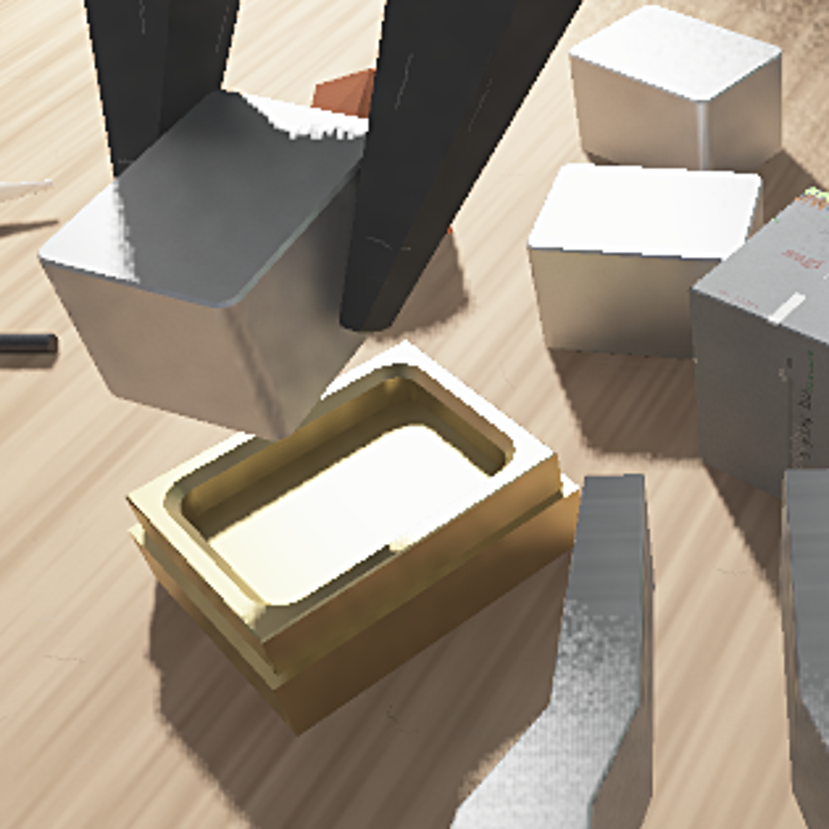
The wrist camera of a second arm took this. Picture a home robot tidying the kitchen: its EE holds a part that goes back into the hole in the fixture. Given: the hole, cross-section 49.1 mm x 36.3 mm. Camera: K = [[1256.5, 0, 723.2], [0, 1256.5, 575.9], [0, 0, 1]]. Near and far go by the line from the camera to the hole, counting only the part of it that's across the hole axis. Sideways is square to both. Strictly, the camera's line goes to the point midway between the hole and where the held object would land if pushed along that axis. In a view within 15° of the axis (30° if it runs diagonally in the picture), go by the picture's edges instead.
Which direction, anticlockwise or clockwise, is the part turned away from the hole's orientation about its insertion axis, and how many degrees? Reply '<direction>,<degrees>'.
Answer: anticlockwise,26
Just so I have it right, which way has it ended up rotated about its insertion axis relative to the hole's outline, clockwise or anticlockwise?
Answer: Anticlockwise
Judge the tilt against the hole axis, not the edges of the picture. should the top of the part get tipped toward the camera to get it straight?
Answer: no
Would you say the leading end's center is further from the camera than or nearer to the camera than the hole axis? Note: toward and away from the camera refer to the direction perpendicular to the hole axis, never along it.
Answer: further
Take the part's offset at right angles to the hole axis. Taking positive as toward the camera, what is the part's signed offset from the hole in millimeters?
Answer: -7.0 mm
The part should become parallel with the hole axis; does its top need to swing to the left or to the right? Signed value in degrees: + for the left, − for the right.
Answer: 0
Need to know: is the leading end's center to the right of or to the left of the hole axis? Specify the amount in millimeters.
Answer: 1.9 mm left
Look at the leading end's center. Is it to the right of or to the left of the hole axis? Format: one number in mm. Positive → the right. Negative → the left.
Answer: -1.9
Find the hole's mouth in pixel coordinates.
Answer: [341, 473]
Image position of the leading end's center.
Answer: [273, 326]
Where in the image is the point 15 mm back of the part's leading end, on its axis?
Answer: [244, 251]
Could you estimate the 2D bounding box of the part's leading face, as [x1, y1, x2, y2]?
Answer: [107, 226, 424, 443]
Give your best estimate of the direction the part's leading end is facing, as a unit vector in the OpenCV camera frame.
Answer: [0.01, 0.61, 0.79]
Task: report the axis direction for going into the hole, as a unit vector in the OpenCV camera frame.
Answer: [0.04, 0.66, 0.75]
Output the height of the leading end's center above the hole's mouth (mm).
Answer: 28.0
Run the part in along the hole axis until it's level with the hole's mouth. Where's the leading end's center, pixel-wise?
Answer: [321, 452]
